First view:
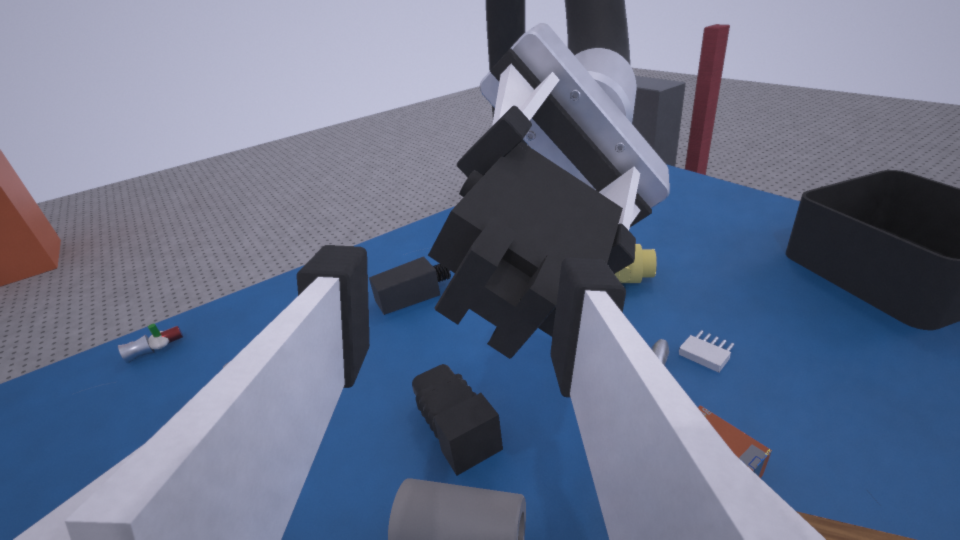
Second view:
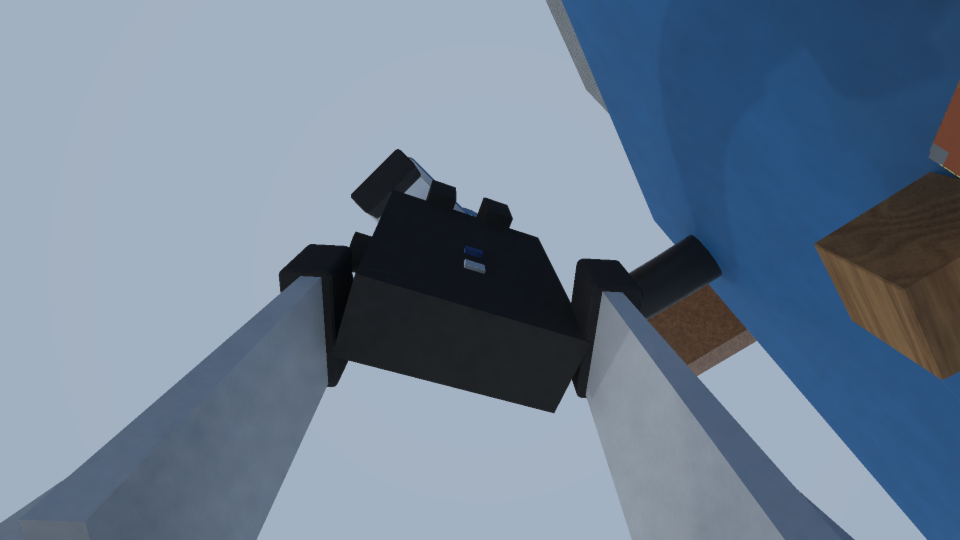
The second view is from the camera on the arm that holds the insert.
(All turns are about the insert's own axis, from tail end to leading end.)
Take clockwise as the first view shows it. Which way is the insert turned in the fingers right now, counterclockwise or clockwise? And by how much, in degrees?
counterclockwise, 16°
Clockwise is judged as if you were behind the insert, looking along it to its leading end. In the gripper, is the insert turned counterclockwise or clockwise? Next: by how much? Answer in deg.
clockwise, 16°
